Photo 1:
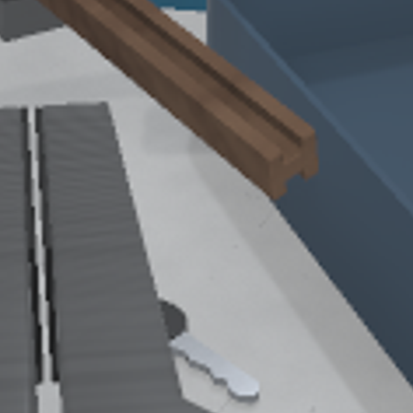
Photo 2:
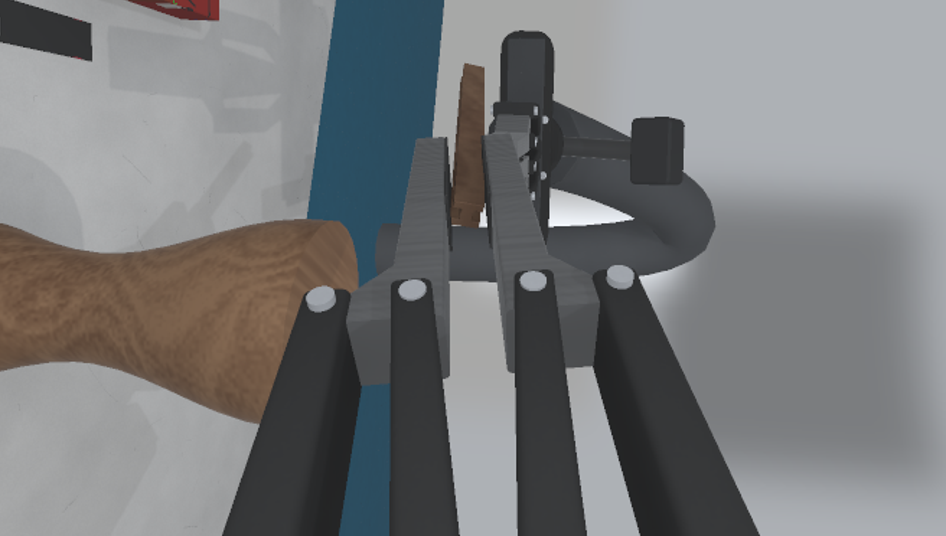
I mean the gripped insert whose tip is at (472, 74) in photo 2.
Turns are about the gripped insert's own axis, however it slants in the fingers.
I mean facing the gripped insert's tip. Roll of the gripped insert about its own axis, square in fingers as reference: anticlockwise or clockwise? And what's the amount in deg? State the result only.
Anticlockwise, 14°
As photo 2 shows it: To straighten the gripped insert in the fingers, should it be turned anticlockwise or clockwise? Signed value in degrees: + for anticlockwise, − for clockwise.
14
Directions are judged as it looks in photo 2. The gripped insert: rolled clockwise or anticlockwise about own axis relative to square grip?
Clockwise
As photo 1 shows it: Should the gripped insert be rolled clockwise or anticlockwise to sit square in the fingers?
Clockwise
